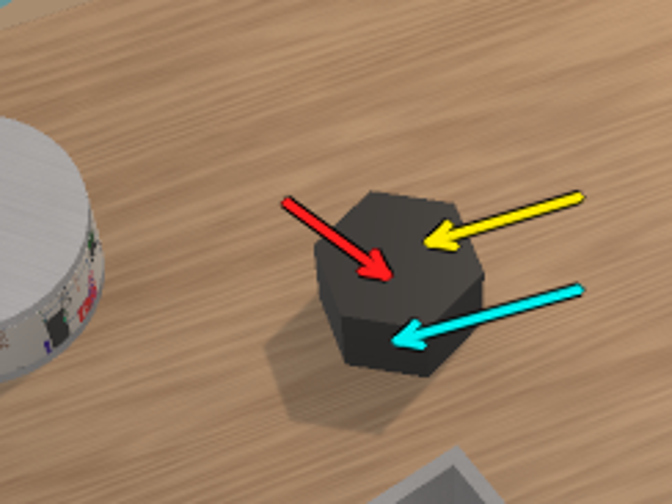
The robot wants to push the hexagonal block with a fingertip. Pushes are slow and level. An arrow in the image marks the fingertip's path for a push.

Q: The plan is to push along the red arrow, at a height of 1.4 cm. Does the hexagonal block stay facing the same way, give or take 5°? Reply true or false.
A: true
